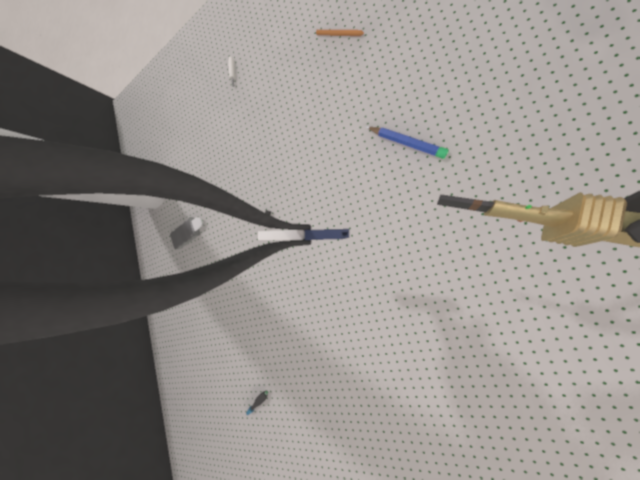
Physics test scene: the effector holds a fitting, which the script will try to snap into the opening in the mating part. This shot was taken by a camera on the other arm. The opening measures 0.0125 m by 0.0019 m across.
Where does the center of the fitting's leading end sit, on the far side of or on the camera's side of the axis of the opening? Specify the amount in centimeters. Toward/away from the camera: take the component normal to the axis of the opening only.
0.12 cm to the camera's side

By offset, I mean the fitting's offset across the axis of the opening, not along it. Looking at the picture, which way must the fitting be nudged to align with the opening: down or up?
Down

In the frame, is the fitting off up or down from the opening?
up

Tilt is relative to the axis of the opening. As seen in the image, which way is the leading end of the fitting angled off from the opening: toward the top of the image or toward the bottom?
top

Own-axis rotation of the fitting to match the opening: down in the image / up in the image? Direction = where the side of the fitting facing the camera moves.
down

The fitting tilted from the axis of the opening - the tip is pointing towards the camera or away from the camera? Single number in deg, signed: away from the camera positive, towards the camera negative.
2

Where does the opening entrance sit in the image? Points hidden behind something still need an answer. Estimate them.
(345, 233)

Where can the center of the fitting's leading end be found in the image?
(438, 200)

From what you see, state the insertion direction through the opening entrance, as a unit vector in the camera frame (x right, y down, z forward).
[-0.92, 0.01, 0.39]

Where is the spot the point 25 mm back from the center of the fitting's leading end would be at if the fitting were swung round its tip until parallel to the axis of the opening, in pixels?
(503, 195)

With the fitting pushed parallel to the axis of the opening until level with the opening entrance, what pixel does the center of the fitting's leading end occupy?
(343, 206)
